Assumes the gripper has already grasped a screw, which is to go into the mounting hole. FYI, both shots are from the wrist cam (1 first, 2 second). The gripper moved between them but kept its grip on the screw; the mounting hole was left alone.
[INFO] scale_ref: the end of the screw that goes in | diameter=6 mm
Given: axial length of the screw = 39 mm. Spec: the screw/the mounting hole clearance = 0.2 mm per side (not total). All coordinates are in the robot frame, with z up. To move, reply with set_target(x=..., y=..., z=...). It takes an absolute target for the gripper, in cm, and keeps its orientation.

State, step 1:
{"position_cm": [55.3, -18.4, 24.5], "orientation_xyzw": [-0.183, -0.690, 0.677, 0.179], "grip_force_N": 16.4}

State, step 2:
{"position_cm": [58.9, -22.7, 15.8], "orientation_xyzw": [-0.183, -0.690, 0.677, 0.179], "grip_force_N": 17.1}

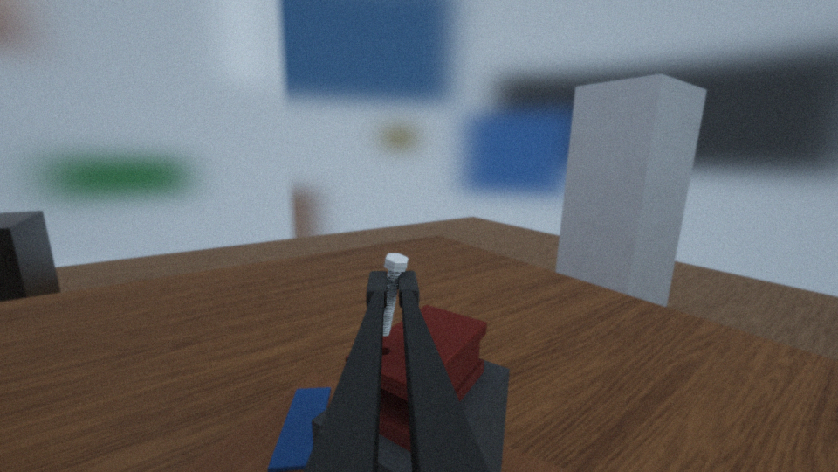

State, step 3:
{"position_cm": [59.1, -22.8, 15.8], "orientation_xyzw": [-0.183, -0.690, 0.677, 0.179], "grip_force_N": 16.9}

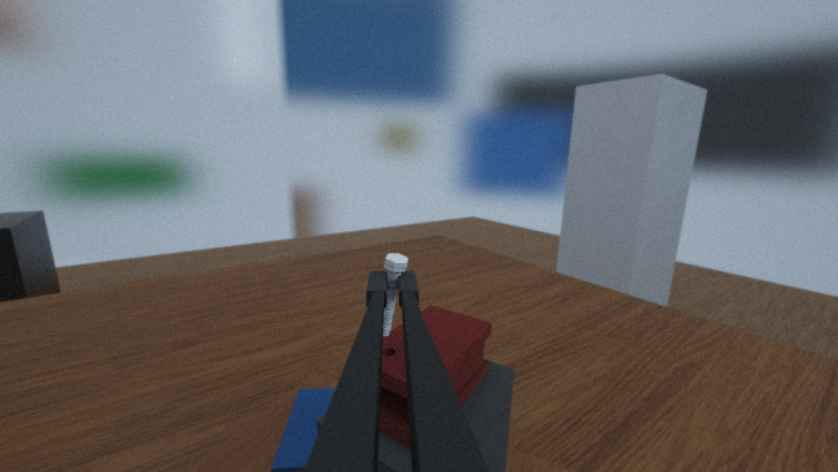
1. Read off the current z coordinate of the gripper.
15.8 cm
